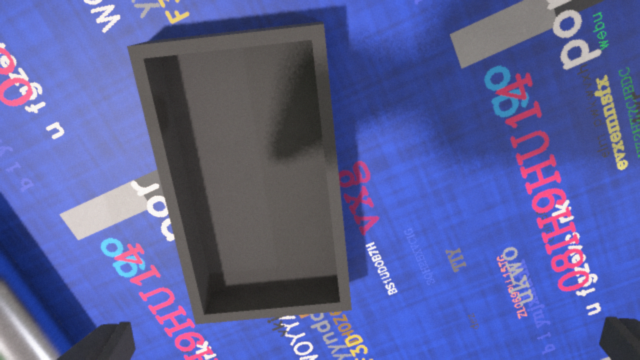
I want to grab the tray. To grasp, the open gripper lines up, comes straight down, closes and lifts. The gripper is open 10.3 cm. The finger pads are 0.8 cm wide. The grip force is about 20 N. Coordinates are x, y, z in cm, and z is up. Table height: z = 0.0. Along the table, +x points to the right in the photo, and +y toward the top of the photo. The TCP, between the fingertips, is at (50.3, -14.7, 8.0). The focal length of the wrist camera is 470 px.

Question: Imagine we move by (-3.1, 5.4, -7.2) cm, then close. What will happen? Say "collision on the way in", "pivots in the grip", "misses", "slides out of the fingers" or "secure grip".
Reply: secure grip

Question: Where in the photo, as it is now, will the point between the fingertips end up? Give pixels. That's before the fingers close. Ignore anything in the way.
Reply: (256, 47)

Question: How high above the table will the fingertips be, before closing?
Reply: 0.8 cm
